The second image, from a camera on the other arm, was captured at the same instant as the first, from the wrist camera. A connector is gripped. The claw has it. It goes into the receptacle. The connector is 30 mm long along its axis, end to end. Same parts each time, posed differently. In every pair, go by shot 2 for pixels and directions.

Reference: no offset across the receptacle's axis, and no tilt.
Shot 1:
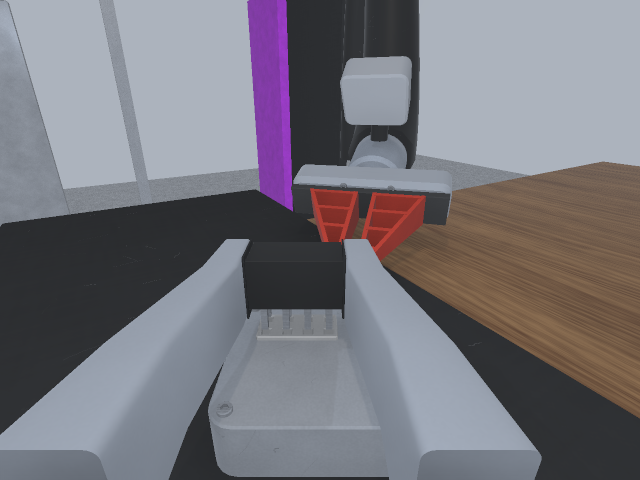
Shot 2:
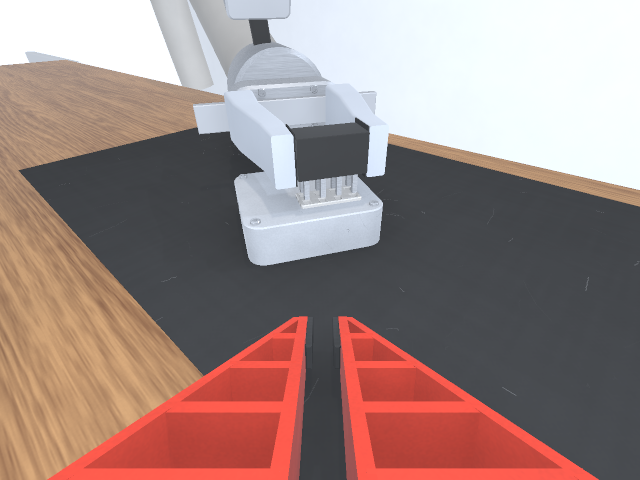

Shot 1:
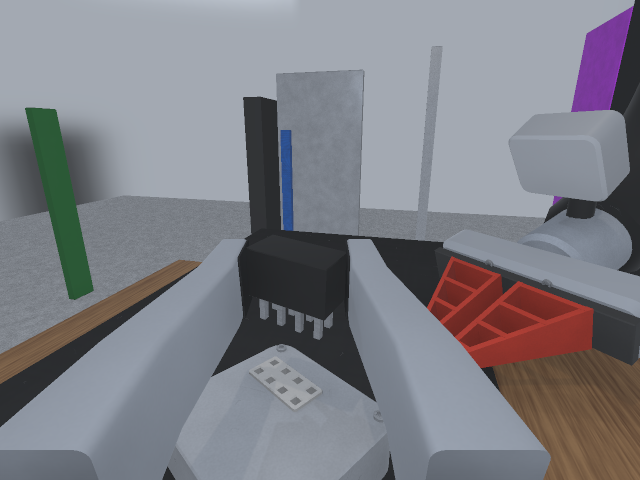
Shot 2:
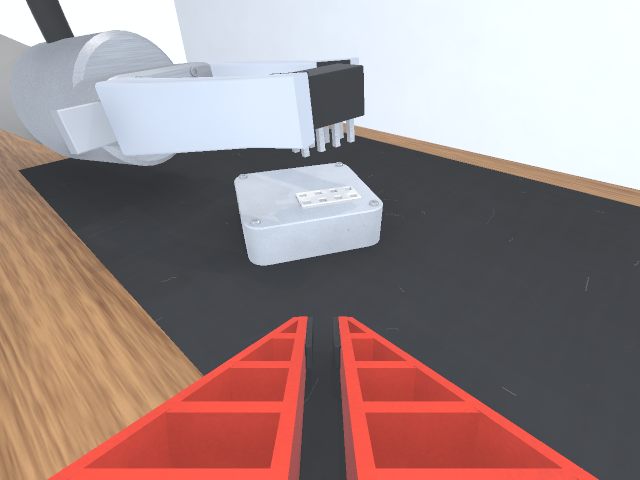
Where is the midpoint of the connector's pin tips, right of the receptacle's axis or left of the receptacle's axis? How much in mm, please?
Left, 1.8 mm
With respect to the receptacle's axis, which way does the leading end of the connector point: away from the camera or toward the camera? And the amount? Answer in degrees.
0 degrees
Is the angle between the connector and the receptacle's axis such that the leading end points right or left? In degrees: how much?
Right, 5 degrees
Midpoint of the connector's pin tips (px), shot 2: (323,146)

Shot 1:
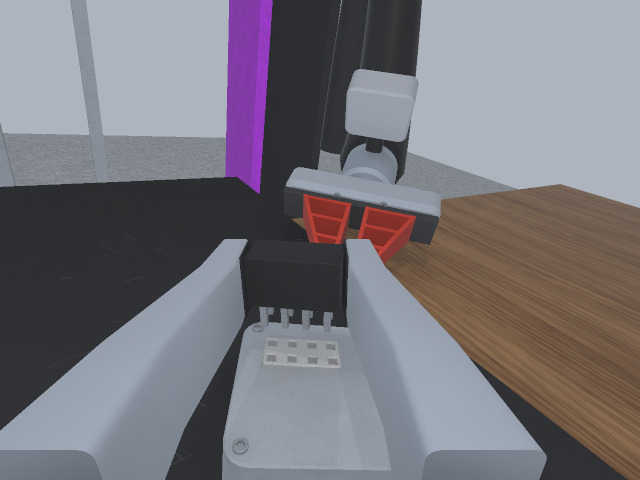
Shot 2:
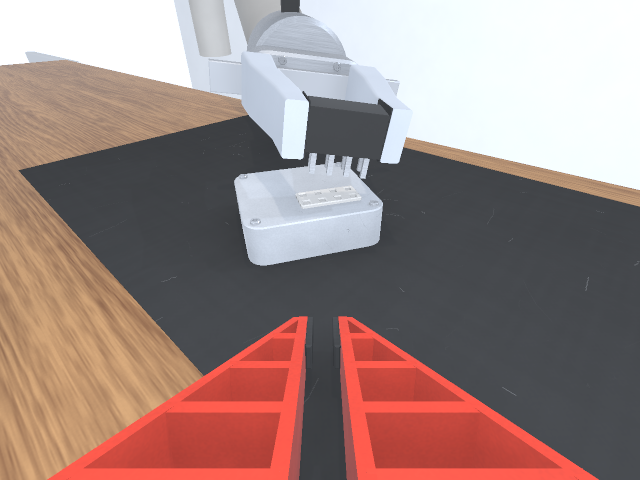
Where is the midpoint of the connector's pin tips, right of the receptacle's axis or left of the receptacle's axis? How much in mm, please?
Right, 3.9 mm
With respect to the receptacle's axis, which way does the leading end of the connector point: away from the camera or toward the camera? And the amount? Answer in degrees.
Away, 1 degree
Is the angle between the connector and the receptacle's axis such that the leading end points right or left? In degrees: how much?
Left, 9 degrees
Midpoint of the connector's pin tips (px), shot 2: (336,171)

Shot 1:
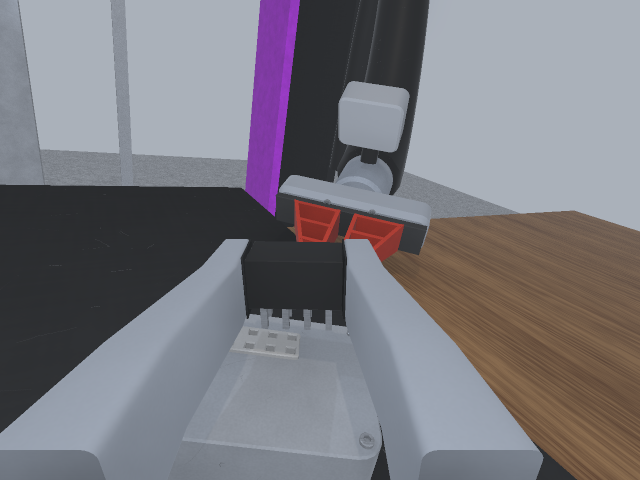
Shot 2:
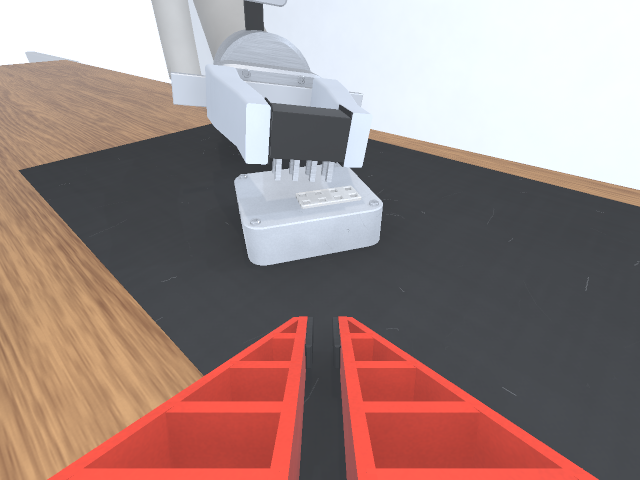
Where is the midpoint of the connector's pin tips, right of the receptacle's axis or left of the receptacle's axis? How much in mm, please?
Left, 12.7 mm
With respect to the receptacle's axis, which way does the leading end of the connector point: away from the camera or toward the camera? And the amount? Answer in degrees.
Toward, 3 degrees
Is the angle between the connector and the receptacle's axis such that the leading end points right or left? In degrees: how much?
Left, 9 degrees
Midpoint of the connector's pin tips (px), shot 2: (301,177)

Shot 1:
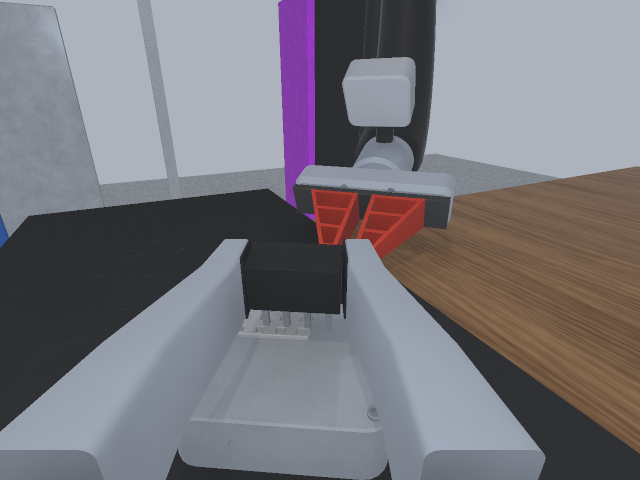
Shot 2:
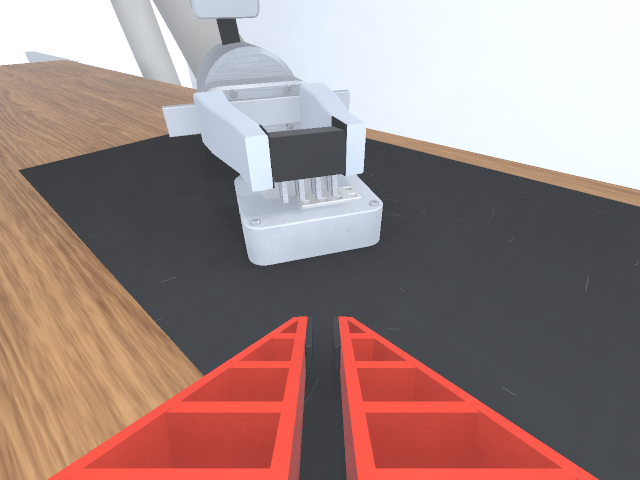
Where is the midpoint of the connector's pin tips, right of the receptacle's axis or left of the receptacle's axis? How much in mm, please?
Left, 9.6 mm
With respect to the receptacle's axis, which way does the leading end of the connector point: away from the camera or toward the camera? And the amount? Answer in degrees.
Toward, 9 degrees
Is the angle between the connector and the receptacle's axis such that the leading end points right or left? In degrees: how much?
Right, 3 degrees
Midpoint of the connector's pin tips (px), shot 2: (308,196)
